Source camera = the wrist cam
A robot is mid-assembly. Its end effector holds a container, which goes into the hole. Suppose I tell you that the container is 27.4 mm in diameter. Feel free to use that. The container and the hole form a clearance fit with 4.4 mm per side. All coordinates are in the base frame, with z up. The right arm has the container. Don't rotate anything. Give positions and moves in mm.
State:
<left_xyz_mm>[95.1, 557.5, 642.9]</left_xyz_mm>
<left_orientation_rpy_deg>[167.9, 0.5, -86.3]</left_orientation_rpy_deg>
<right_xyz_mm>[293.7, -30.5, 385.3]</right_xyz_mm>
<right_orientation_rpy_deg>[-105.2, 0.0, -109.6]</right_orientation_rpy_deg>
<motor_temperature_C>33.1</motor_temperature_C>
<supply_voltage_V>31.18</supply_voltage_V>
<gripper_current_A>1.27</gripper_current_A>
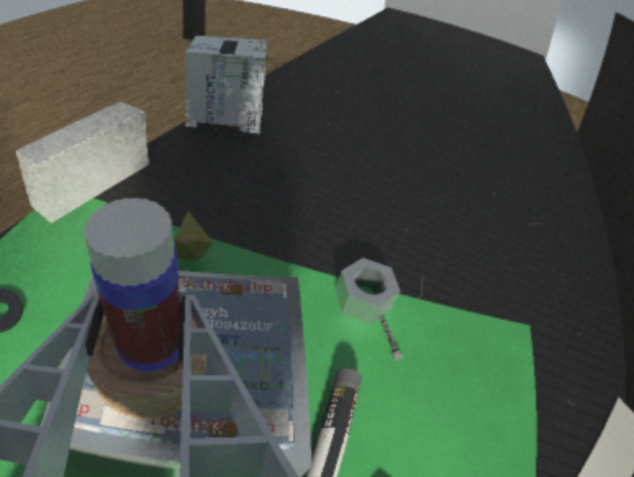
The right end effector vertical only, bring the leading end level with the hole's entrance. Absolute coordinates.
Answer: [293.7, -30.5, 382.8]
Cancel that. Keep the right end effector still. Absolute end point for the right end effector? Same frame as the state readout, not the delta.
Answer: [293.7, -30.5, 385.3]
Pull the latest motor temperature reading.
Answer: 33.1 C
